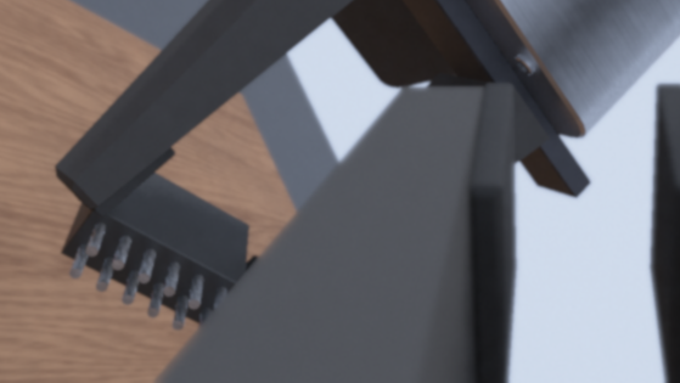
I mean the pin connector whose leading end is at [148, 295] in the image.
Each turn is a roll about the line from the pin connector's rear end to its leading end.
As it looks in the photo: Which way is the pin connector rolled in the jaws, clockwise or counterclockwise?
counterclockwise
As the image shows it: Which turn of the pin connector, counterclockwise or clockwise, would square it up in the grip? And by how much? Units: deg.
20° clockwise
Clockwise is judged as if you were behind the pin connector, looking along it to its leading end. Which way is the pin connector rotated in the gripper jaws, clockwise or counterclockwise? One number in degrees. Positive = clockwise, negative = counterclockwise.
20
